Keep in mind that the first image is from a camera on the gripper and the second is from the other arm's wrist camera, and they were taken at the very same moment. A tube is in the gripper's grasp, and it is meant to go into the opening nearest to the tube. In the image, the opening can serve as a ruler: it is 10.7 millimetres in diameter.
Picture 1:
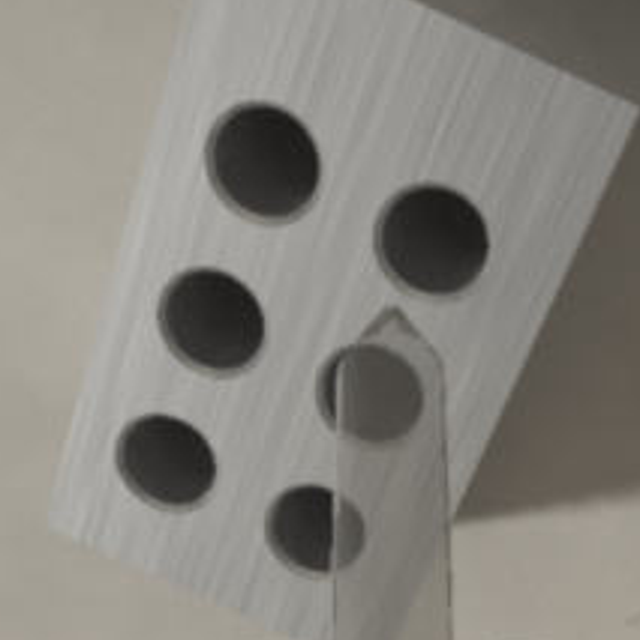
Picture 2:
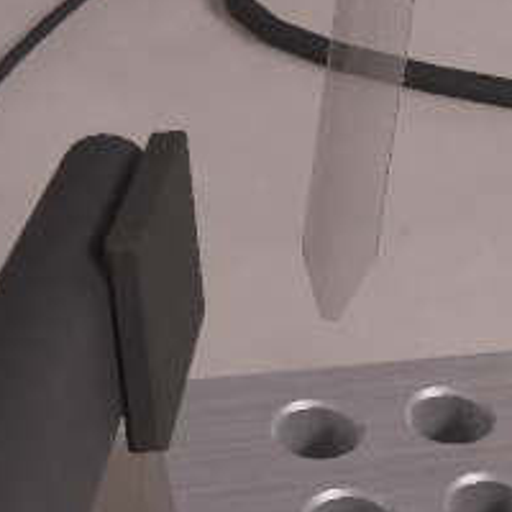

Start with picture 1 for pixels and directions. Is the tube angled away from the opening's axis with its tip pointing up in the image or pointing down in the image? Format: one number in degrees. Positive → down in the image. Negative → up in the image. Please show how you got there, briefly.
Tip at (391, 316)
30 mm back along its center line: (391, 551)
If it were straight, that would be at (295, 467)
The difference has a component of 83.3 px down in the image
At about 11.32 px/mm, that's 83.3 / 11.32 = 7.4 mm
Its rear end leans asin(7.4 / 30) = 14° that way, so its tip points up in the image
Answer: -14
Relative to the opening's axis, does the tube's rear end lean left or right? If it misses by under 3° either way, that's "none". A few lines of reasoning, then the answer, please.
Tip at (391, 316)
30 mm back along its center line: (391, 551)
If it were straight, that would be at (295, 467)
The difference has a component of 89.2 px right
At about 12.44 px/mm, that's 89.2 / 12.44 = 7.2 mm
Its rear end leans asin(7.2 / 30) = 14° that way, so its tip points left
Answer: Right
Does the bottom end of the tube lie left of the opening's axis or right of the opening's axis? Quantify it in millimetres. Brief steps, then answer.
Tip at (391, 316), opening at (433, 244)
Gap along the axis ≈ 16.9 mm
Pushed straight in, it lands at (433, 248)
Its miss has a component of 0.4 px right
Scale that way ≈ 10.12 px/mm
Offset = 0.4 / 10.12 = 0.0 mm
Answer: 0.0 mm
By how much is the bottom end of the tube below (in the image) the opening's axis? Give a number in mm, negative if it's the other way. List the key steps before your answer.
Tip at (391, 316), opening at (433, 244)
Gap along the axis ≈ 16.9 mm
Pushed straight in, it lands at (433, 248)
Its miss has a component of 4.6 px down in the image
Scale that way ≈ 10.07 px/mm
Offset = 4.6 / 10.07 = 0.5 mm
Answer: 0.5
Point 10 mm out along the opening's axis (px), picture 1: (408, 282)
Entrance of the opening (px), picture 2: (317, 428)
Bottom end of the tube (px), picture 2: (329, 318)
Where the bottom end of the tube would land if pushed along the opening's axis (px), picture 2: (320, 427)
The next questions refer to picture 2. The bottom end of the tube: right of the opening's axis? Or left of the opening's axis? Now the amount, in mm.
0.3 mm right
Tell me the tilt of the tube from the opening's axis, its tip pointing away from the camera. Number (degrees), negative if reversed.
-20
